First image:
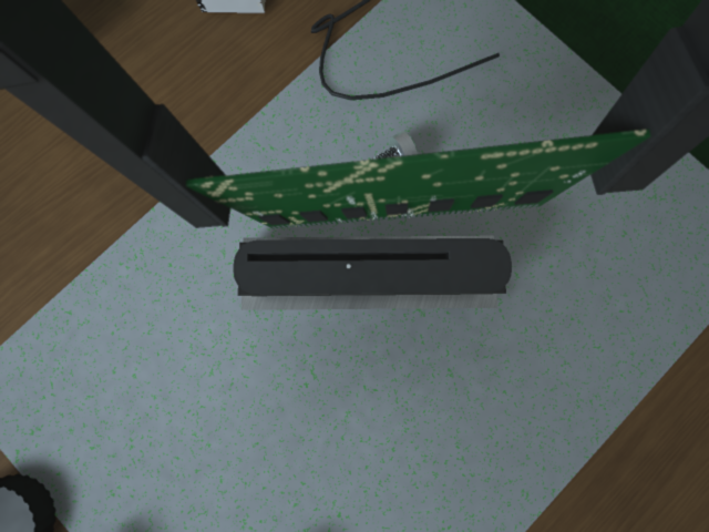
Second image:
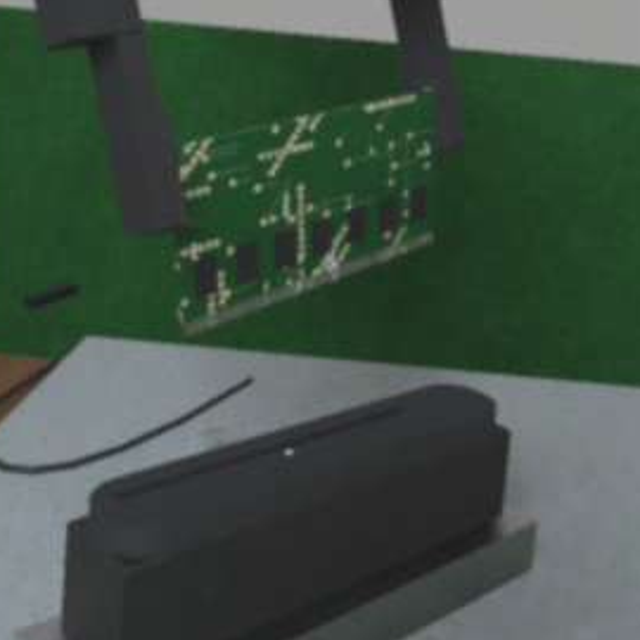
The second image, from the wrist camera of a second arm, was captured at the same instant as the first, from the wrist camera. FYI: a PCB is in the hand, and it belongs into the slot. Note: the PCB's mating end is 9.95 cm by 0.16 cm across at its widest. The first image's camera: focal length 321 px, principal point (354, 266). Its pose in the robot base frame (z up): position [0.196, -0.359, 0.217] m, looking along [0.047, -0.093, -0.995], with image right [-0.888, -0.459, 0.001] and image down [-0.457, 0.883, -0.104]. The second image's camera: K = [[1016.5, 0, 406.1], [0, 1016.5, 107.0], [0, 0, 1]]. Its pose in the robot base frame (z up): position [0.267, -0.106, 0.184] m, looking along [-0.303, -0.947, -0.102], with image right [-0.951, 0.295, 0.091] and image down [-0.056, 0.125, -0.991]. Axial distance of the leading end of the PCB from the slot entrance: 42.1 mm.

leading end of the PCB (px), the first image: (397, 216)
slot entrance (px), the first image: (348, 256)
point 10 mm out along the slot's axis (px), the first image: (348, 253)
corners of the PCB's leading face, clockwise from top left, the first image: (278, 224), (531, 203), (531, 207), (278, 228)
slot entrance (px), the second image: (278, 446)
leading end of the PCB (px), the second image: (321, 284)
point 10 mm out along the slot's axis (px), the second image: (280, 412)
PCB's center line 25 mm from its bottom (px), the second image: (319, 204)
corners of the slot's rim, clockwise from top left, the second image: (113, 493), (399, 405), (407, 409), (121, 499)
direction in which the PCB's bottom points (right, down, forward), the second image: [0.00, 0.98, 0.22]
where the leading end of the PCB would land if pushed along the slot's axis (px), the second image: (309, 419)
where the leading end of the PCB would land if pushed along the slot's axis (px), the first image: (386, 237)

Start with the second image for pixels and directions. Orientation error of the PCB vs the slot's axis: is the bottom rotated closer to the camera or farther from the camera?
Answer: farther

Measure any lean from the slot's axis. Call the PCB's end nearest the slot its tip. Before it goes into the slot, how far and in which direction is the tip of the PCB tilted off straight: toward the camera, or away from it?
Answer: 6° away from the camera

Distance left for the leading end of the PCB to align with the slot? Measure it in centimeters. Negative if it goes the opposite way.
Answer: 0.86

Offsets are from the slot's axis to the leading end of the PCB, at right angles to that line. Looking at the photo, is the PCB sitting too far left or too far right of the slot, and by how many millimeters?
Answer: Too far right, 8.6 mm

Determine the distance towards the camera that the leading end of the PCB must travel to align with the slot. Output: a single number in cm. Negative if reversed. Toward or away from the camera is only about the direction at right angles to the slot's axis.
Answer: 1.98

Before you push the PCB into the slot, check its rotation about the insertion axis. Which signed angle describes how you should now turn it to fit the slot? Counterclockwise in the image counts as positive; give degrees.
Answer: -2°

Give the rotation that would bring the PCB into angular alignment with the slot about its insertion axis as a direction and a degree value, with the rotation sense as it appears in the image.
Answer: clockwise 2 deg

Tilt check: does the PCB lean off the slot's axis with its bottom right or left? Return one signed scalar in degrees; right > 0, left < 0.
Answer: 6

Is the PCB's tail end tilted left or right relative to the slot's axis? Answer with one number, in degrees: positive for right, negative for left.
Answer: -6

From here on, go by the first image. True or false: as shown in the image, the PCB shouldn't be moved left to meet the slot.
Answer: False

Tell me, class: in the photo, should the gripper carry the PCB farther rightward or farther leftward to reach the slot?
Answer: It should carry it farther leftward.
